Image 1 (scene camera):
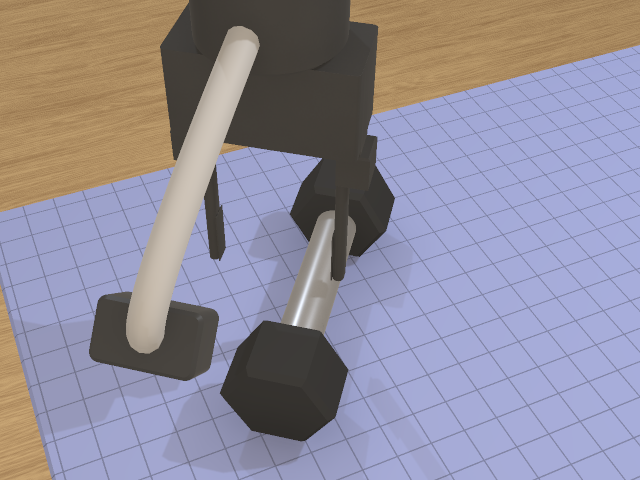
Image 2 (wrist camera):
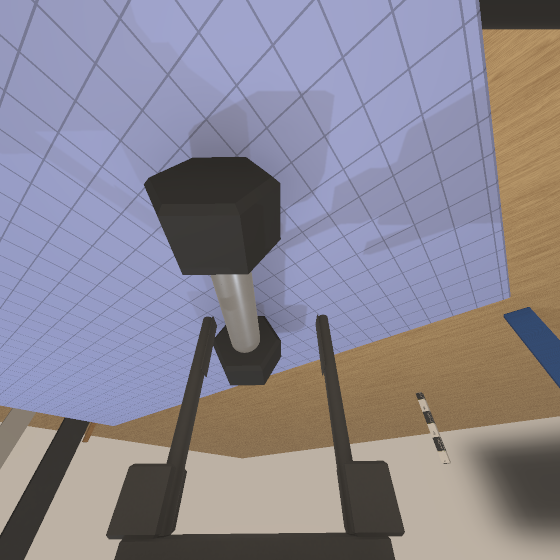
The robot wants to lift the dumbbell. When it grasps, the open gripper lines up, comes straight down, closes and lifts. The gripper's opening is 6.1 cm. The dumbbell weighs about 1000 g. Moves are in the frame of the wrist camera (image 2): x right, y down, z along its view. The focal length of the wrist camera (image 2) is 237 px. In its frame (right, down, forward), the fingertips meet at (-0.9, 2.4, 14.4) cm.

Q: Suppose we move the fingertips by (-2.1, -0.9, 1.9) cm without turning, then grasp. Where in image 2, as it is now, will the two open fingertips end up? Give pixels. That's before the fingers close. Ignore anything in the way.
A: (191, 302) and (280, 301)

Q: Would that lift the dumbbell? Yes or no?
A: Yes
